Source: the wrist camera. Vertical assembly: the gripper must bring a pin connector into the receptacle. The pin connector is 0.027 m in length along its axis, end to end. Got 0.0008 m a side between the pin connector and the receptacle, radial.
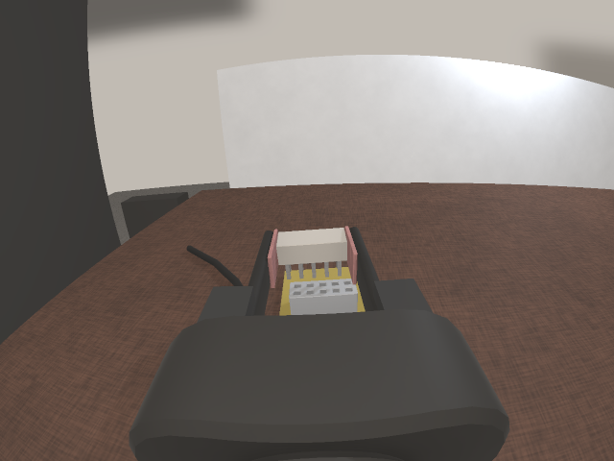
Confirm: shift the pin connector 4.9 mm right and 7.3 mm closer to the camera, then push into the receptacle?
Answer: No. Tilt the pin connector's back end 7 degrees farther from the camera, pivoting on its leading end. Then make that move, and guide it straight in.

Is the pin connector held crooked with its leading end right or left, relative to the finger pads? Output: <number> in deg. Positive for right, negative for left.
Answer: +2

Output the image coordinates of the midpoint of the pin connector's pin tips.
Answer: (314, 272)

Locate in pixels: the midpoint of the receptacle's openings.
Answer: (322, 287)

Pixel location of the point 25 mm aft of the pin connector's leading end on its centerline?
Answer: (311, 239)

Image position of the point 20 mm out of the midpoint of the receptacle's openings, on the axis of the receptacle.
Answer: (321, 259)

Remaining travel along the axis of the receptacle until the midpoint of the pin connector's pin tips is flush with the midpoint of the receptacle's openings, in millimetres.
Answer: 6.9 mm

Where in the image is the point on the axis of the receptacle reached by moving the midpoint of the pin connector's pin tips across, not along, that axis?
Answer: (322, 278)

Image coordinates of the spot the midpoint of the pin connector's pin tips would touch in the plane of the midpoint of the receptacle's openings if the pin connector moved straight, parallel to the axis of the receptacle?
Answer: (314, 282)
